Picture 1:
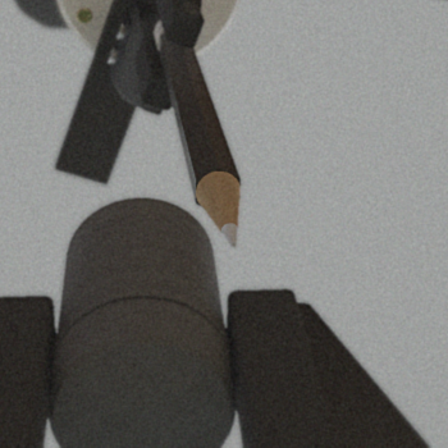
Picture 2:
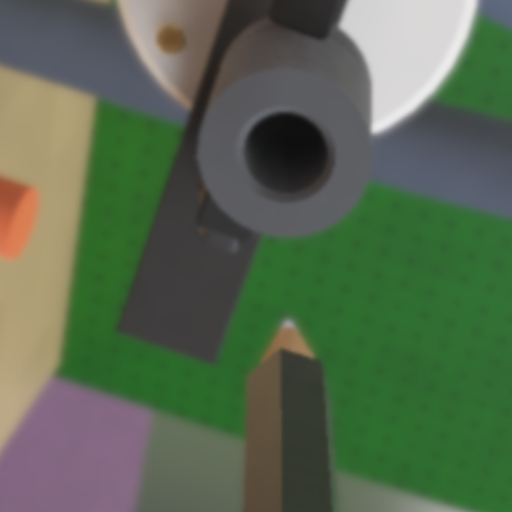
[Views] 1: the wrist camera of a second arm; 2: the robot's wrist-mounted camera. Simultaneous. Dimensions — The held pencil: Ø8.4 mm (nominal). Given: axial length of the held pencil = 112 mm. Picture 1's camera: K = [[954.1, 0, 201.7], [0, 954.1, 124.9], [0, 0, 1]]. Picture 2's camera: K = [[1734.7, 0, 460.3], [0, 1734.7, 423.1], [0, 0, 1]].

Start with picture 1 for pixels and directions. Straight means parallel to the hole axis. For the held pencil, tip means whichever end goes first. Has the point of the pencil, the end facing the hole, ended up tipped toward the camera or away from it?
Toward the camera
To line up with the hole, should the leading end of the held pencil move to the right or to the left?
left
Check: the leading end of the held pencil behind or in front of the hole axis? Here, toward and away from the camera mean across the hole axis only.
behind
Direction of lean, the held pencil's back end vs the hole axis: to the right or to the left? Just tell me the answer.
left
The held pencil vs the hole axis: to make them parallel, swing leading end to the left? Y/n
yes
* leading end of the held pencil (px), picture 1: (234, 245)
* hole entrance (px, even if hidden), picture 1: (140, 262)
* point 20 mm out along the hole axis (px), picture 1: (139, 190)
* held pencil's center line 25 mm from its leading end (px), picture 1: (212, 173)
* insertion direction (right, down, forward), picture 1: [0.07, 0.40, -0.91]
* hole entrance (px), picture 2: (285, 154)
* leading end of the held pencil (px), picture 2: (288, 323)
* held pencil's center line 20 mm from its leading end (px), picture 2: (289, 396)
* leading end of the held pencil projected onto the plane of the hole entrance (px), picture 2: (293, 280)
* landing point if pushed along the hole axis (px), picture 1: (243, 296)
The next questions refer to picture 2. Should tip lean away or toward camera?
toward
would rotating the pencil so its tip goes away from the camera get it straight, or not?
no
